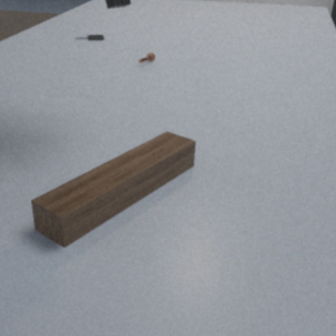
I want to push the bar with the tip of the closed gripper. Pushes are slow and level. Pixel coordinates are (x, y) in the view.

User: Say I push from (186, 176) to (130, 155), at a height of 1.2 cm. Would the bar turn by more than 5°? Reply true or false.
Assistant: true
